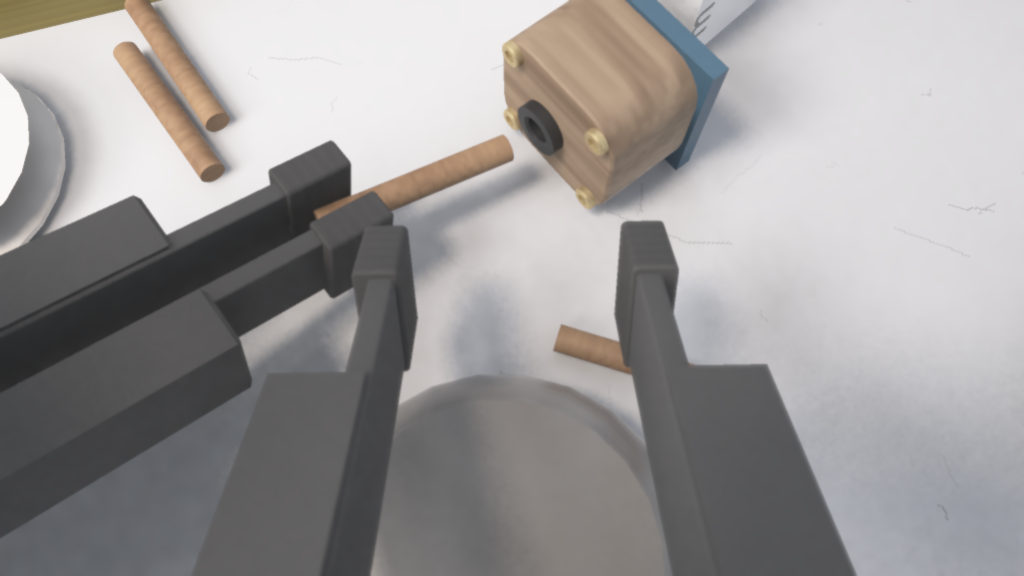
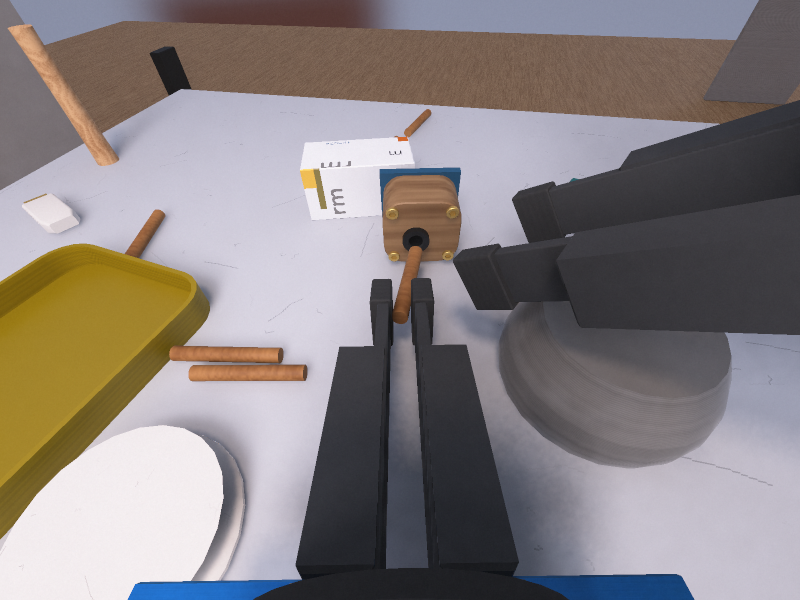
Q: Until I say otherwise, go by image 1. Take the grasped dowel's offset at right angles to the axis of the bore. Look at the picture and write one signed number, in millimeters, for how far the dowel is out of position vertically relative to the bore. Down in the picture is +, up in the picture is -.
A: -0.7 mm
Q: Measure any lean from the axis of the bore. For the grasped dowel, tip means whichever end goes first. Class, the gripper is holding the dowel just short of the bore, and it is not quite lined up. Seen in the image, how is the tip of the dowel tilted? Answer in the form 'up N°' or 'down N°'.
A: down 12°
